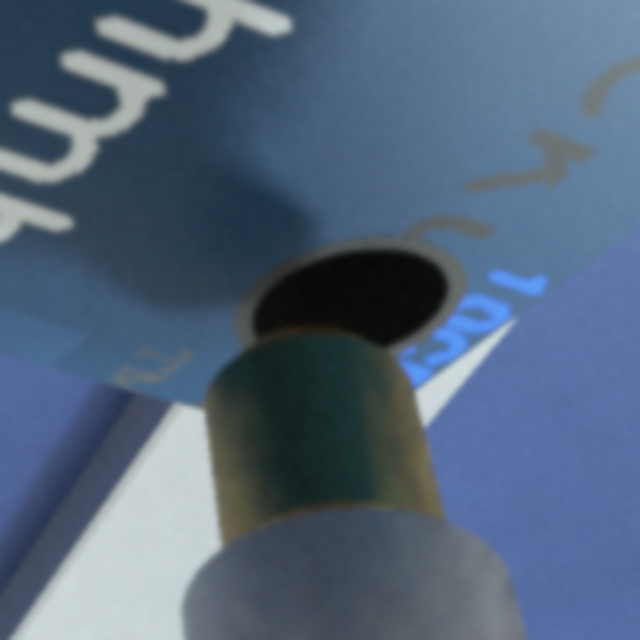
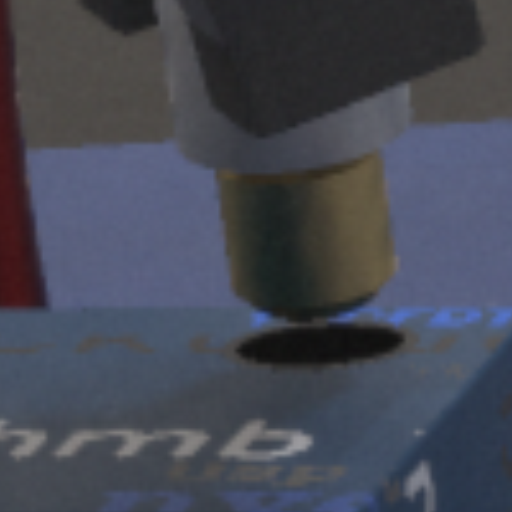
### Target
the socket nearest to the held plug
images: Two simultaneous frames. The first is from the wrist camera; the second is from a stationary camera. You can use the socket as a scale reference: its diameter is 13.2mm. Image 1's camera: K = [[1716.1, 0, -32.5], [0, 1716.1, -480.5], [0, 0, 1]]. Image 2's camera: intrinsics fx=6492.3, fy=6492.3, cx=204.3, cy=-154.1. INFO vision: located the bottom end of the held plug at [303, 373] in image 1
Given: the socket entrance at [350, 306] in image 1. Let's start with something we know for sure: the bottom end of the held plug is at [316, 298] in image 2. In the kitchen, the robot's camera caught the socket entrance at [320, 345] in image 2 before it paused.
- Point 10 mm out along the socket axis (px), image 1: [398, 461]
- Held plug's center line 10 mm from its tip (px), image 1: [333, 534]
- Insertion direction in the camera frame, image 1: [-0.11, -0.57, 0.82]
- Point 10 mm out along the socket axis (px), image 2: [311, 220]
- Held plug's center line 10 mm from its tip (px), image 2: [300, 178]
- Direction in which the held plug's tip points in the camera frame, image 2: [0.13, 0.94, 0.30]
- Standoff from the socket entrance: 4.9 mm
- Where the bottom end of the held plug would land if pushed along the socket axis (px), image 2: [321, 361]
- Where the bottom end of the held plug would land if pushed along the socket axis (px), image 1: [282, 298]

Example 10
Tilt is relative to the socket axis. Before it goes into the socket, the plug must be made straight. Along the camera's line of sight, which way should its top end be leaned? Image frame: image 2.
Away from the camera

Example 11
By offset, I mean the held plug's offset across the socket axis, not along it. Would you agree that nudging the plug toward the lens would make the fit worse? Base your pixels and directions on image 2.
Yes

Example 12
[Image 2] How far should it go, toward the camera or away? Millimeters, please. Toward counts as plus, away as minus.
-5.0 mm

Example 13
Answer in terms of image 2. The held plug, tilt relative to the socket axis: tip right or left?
Right
